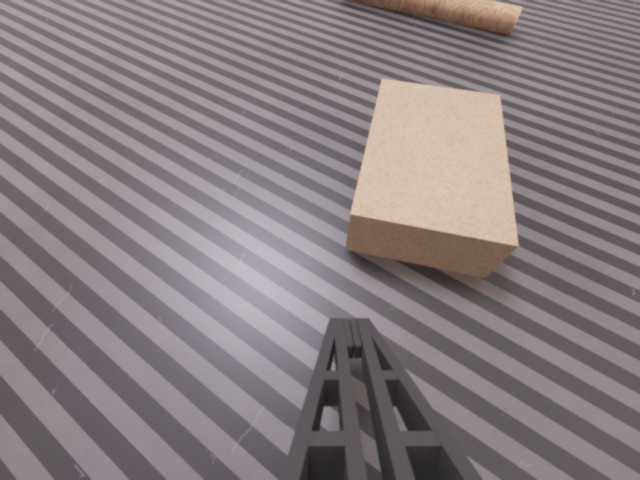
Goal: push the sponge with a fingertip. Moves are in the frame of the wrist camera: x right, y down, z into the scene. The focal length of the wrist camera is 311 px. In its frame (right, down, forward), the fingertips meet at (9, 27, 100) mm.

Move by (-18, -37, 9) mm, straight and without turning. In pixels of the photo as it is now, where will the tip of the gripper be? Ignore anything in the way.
(294, 211)

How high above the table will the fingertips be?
31 mm

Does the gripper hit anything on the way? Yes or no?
No
